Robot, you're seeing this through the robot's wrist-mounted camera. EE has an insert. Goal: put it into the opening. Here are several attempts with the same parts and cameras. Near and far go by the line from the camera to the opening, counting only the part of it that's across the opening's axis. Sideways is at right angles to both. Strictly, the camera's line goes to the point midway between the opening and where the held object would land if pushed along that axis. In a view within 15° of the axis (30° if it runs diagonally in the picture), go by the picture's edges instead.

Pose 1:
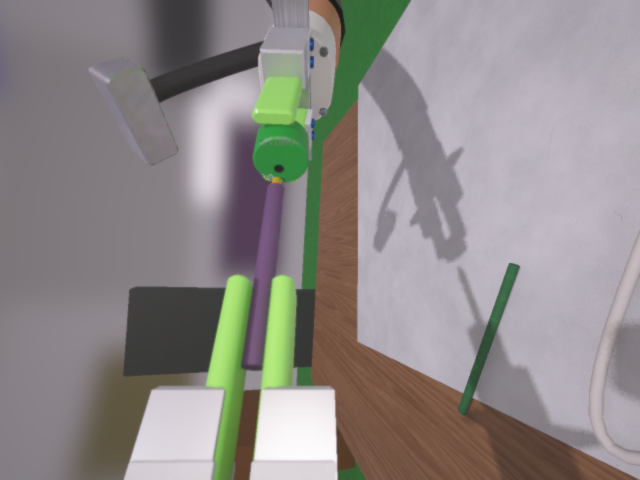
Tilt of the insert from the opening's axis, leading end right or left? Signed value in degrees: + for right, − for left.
1

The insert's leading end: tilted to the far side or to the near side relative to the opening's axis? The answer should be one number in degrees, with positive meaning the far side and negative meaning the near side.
-2

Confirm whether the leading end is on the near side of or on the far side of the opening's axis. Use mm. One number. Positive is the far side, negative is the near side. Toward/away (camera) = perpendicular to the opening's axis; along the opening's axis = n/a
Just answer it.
-1.6

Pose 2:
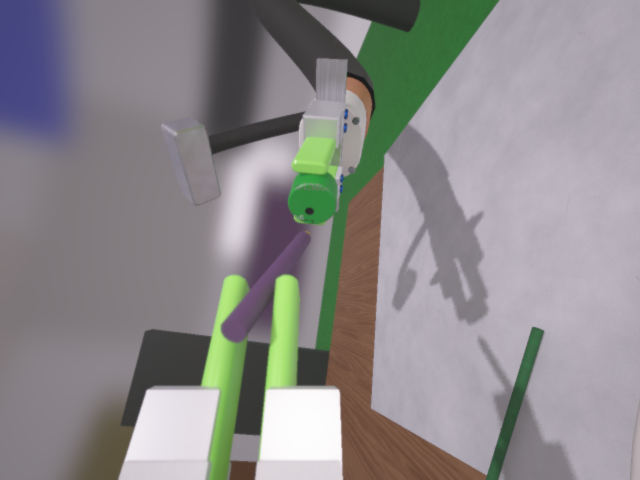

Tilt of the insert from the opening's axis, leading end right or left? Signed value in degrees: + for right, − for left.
10

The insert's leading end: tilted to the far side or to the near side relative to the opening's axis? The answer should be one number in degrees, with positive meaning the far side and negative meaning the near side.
18

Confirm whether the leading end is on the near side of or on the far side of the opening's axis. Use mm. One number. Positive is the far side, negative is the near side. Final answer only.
4.0

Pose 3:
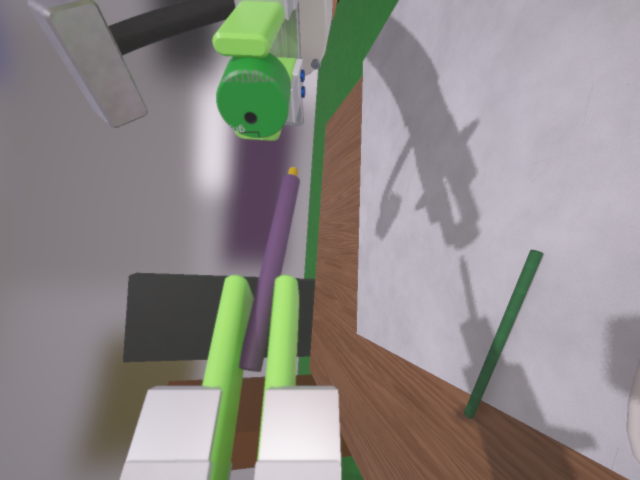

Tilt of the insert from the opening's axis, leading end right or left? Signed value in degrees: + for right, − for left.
5

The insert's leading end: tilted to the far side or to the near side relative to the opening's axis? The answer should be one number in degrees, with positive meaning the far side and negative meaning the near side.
-9

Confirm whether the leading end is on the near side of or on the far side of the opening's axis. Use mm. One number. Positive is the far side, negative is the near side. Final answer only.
18.0

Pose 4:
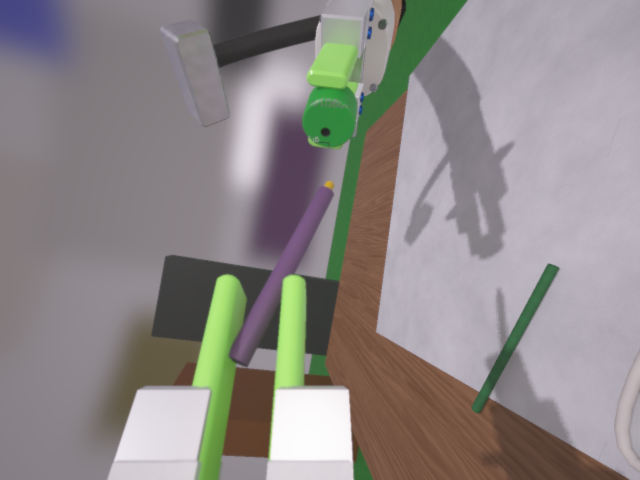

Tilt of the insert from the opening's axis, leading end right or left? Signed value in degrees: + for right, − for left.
13

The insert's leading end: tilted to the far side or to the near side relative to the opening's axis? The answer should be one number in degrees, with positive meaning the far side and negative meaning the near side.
-3

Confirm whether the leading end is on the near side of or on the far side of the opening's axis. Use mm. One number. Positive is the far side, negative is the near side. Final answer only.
3.9

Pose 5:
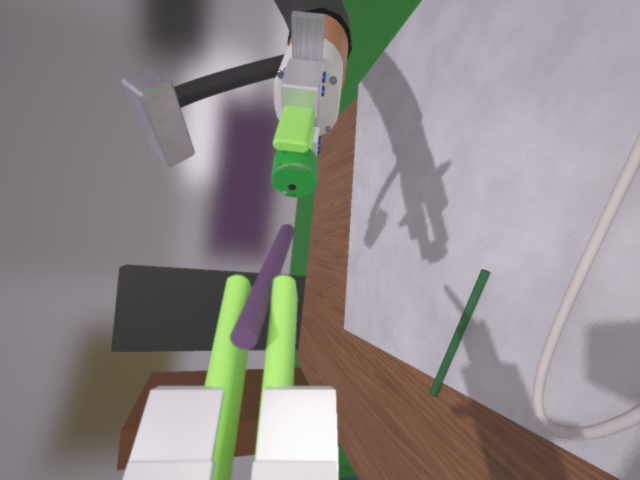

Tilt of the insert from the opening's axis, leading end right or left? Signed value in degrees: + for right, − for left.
7

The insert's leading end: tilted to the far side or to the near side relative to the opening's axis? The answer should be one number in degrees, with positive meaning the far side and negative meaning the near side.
29

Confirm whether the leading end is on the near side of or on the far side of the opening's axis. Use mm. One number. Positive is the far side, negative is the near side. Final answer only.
-1.1

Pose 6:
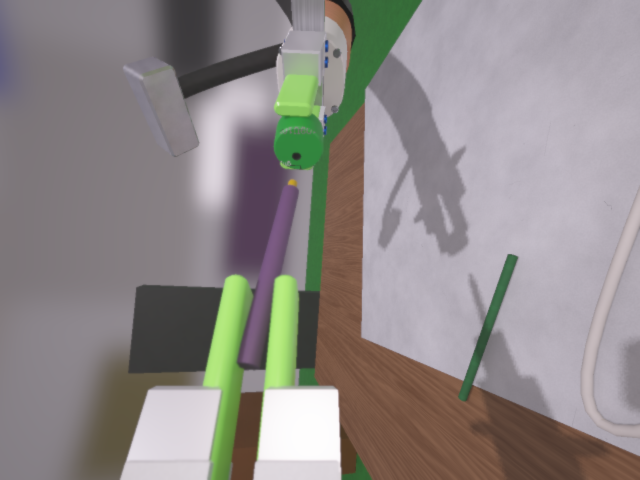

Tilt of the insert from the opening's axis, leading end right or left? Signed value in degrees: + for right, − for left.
6

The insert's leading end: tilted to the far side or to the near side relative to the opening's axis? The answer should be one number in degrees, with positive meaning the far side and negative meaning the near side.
-2

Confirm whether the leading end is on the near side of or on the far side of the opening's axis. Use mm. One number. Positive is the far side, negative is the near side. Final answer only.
-5.5

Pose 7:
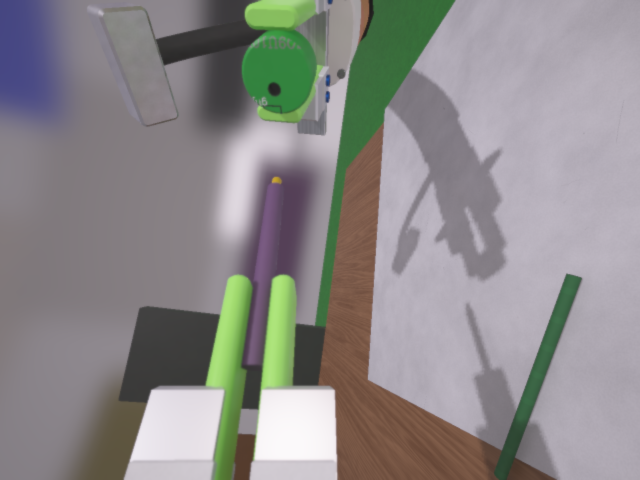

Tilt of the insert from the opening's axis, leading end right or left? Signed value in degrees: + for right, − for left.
-8

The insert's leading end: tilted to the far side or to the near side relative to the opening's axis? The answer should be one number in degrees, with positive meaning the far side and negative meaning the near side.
-7

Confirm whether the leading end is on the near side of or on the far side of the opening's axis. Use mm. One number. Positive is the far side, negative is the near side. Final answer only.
31.8

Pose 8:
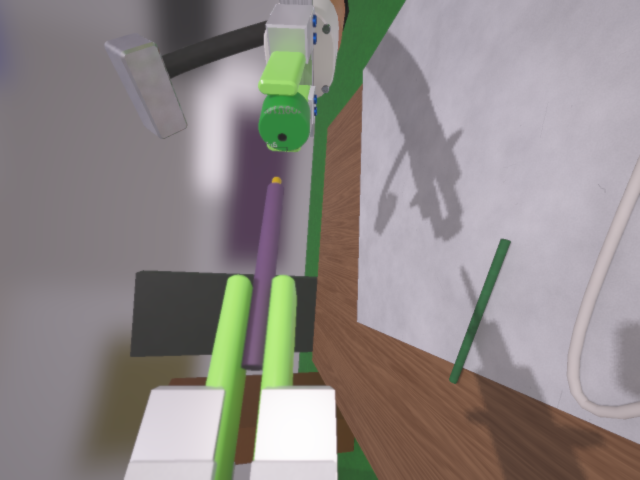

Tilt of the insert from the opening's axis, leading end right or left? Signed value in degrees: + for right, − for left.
0

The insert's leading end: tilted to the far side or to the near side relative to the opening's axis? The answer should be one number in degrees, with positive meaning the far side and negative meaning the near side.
0

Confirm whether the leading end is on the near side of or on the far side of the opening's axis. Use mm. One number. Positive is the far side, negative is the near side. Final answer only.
0.0
